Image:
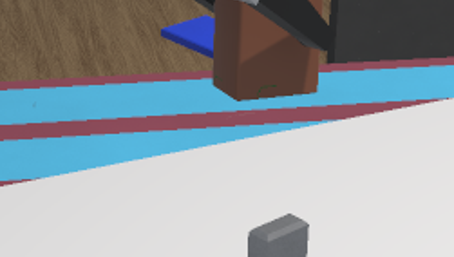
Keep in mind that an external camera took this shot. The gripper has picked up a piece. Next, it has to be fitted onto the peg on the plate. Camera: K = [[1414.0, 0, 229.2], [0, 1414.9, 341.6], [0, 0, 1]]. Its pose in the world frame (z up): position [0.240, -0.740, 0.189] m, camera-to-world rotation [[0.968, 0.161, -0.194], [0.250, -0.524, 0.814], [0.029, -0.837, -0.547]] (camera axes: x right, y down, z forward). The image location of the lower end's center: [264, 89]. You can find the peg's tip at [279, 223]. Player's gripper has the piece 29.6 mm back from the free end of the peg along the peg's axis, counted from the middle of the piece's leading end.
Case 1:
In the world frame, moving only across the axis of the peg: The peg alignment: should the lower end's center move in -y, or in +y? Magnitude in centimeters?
1.03 cm -y
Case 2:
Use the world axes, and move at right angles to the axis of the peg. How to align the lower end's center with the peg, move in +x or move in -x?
+x
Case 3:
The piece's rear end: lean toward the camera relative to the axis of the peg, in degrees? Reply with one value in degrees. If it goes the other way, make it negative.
-7
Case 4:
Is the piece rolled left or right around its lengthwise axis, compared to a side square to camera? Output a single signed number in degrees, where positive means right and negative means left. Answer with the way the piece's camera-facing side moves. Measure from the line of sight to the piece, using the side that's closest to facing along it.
+27
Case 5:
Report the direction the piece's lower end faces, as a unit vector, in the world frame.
[0.02, -0.11, -0.99]
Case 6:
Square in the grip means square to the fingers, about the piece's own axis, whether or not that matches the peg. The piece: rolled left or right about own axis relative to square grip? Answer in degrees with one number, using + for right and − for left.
-18
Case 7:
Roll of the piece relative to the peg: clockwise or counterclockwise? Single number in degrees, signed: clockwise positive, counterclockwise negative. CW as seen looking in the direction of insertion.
+18
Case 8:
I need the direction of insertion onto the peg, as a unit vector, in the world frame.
[0.00, 0.00, -1.00]
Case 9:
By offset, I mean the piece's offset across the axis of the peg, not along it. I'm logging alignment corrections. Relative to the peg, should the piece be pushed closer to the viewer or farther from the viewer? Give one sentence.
It should be pushed closer to the viewer.
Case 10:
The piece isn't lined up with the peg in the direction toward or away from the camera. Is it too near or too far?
Too far
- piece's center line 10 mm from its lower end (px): [266, 47]
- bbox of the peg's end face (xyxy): [255, 213, 302, 234]
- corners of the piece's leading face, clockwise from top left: [210, 85], [291, 77], [319, 93], [236, 101]
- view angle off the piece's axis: 74°
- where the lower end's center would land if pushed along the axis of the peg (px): [259, 200]
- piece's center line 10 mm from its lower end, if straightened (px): [266, 48]
